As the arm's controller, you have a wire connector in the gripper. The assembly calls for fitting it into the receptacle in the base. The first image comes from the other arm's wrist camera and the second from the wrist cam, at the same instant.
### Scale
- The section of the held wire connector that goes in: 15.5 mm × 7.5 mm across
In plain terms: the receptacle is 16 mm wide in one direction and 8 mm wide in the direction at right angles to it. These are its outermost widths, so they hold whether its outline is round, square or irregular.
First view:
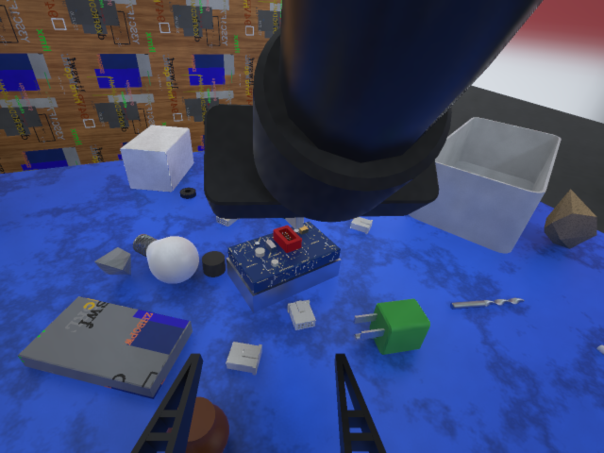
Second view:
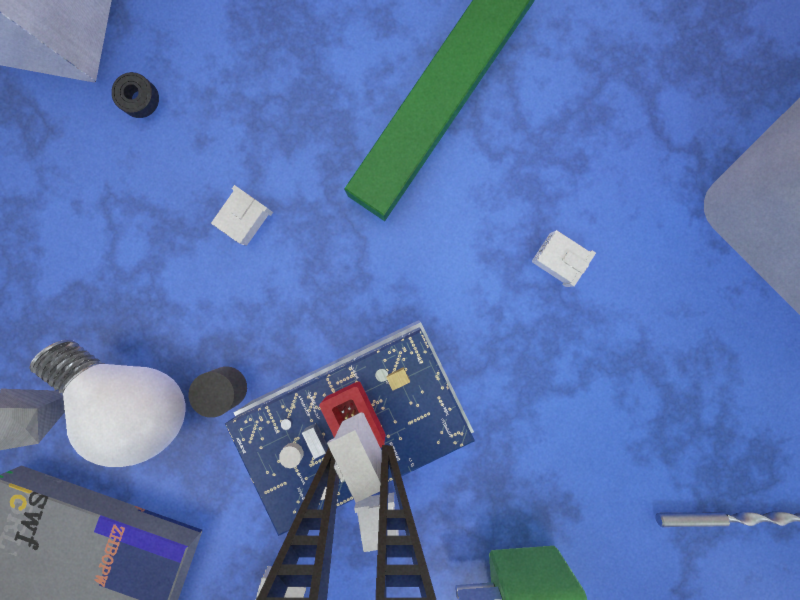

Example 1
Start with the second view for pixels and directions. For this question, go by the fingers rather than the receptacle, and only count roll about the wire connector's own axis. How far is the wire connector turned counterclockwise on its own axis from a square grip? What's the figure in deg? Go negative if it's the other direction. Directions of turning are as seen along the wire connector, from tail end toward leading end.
+26
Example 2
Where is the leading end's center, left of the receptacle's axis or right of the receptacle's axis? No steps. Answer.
right
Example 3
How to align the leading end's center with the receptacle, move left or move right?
left
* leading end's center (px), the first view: x=294, y=223
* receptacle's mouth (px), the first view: x=287, y=234
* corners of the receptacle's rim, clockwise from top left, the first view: x=278, y=230, x=286, y=227, x=296, y=238, x=288, y=241
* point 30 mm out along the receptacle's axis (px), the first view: x=289, y=202
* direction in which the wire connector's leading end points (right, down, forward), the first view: [-0.07, 0.81, 0.58]
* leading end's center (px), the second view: x=362, y=439
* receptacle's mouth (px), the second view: x=351, y=424
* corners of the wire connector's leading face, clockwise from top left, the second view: x=341, y=421, x=362, y=411, x=384, y=456, x=362, y=466
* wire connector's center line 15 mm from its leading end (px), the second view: x=357, y=459
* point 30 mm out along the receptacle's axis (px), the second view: x=336, y=462
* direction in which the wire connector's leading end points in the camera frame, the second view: [0.00, 0.01, 1.00]
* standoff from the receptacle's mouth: 11.3 mm
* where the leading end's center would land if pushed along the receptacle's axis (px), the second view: x=366, y=427
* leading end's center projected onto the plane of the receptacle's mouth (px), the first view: x=293, y=234
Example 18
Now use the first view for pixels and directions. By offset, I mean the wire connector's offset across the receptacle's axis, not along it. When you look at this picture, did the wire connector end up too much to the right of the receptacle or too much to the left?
right
